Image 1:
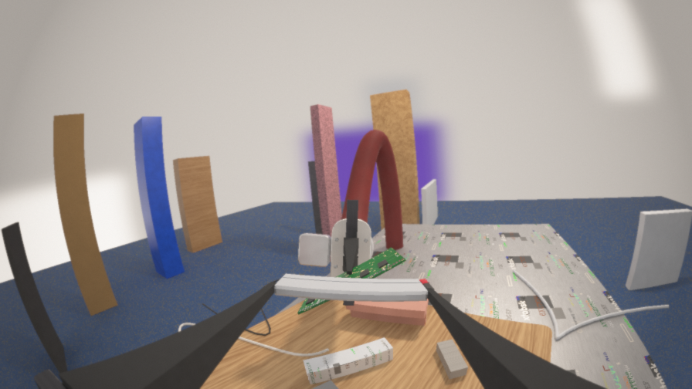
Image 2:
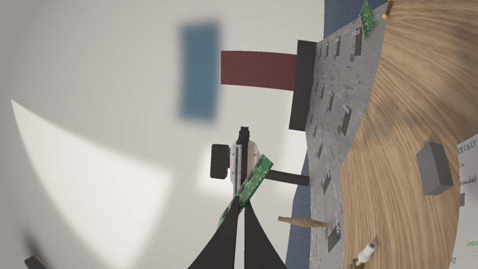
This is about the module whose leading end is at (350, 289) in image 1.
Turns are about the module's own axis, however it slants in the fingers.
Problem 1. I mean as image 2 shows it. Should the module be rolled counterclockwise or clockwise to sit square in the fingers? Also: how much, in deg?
Counterclockwise, 30°
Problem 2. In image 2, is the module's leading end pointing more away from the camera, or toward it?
Away
